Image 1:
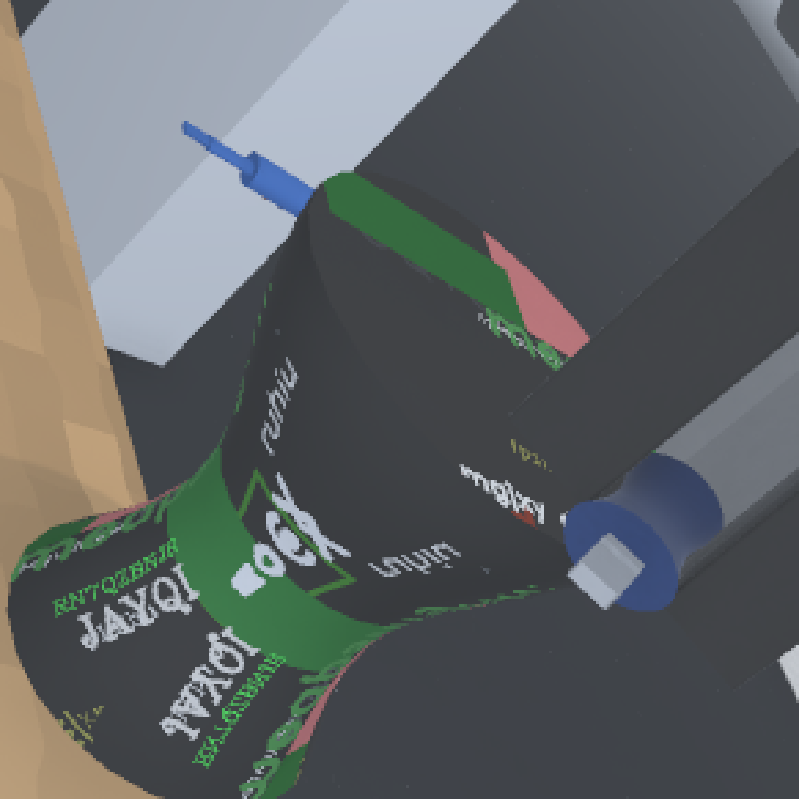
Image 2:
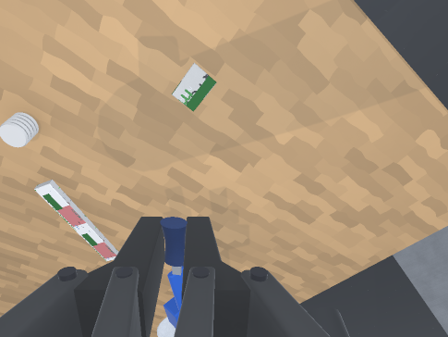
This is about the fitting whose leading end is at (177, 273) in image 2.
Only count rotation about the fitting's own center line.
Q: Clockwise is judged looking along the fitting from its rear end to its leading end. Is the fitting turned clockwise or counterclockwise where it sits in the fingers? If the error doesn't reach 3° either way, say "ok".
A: Clockwise
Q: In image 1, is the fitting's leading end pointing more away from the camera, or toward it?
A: Toward
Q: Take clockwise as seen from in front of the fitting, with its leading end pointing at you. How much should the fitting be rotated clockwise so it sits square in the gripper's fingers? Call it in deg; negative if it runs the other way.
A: 8
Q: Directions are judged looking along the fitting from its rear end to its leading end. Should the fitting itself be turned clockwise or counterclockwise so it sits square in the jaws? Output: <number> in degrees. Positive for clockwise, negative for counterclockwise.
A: -8
